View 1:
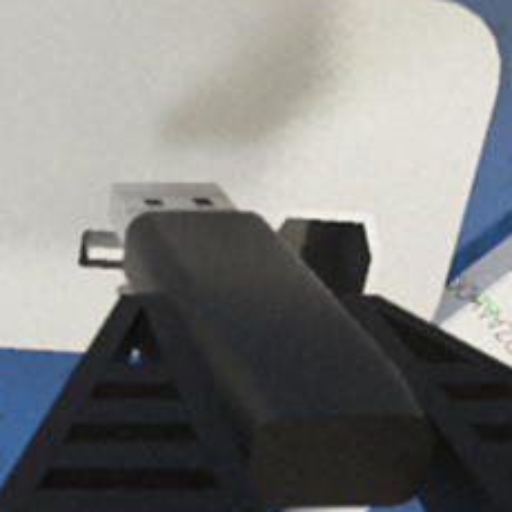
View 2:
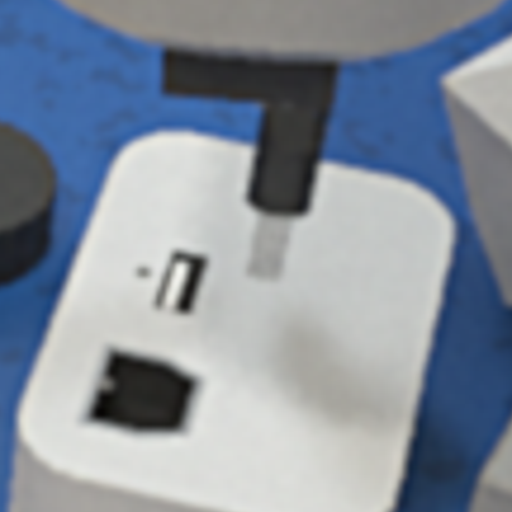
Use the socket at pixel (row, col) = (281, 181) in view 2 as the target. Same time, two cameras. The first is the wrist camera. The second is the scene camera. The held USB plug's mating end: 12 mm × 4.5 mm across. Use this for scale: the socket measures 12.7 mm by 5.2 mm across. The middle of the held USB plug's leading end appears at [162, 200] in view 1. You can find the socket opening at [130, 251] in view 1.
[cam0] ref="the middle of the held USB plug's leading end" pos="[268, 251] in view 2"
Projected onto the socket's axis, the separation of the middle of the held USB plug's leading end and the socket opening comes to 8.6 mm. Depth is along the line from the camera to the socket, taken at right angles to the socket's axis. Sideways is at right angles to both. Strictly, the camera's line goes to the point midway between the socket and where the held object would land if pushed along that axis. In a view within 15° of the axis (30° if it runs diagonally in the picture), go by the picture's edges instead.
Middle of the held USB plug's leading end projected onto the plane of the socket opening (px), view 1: [143, 170]
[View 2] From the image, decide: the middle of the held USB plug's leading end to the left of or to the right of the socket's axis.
Right
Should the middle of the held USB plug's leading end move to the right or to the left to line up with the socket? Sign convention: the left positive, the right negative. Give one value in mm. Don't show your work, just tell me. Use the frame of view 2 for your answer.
+10.7
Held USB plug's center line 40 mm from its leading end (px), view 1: [307, 414]
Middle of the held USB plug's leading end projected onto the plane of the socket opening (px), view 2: [259, 298]
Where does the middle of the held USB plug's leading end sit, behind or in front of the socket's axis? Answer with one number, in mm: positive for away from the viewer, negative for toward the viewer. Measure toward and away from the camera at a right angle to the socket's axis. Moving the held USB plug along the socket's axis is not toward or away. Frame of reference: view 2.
-0.9
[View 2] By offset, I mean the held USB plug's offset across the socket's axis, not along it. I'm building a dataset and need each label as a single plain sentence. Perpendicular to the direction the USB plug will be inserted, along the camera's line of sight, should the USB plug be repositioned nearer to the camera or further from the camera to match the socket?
It should be repositioned further from the camera.
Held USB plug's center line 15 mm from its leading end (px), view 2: [285, 166]
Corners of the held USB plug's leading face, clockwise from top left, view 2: [256, 219], [289, 226], [279, 283], [245, 277]
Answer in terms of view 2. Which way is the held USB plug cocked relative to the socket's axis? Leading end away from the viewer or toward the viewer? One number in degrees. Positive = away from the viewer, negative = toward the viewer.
0
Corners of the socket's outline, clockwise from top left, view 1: [82, 229], [184, 235], [178, 273], [77, 267]
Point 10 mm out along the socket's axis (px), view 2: [190, 226]
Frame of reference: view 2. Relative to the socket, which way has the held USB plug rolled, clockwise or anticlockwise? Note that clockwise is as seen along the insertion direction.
Anticlockwise
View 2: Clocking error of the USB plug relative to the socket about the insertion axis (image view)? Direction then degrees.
CCW 4 deg
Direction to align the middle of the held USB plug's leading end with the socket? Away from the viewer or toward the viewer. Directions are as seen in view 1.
Away
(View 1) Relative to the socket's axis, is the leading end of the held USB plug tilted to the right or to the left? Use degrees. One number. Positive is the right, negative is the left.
-1
